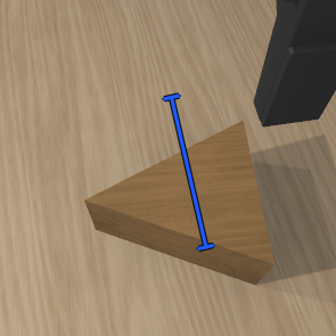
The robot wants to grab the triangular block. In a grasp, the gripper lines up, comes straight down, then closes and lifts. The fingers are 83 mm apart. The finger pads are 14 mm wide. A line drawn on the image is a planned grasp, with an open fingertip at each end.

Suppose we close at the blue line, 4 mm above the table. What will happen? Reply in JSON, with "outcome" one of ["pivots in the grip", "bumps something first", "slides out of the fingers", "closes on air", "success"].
{"outcome": "bumps something first"}
